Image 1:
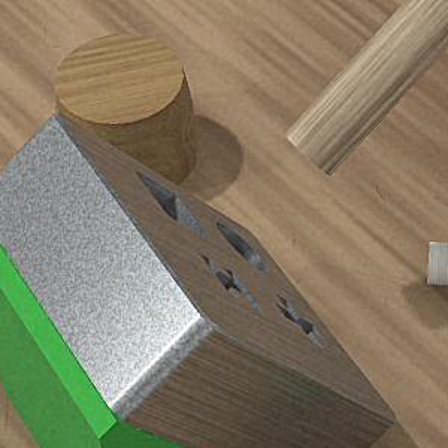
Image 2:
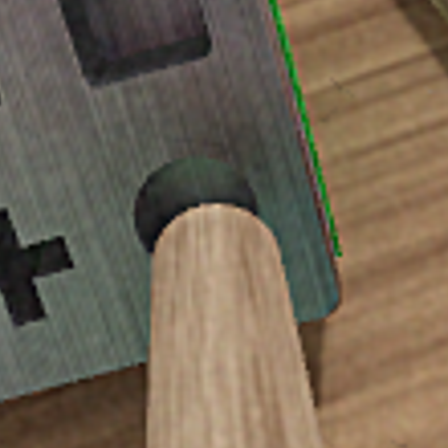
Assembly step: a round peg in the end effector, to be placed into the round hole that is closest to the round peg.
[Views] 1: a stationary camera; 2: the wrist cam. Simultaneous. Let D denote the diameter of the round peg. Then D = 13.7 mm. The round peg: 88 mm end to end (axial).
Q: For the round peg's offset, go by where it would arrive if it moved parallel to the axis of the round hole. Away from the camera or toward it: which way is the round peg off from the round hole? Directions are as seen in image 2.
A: toward
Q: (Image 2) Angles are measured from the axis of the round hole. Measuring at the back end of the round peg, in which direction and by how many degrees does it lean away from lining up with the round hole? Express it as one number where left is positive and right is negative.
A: -3°
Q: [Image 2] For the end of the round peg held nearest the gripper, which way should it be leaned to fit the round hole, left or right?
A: left
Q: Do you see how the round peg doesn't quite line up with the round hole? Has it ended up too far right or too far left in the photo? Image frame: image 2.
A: It's ended up too far right.
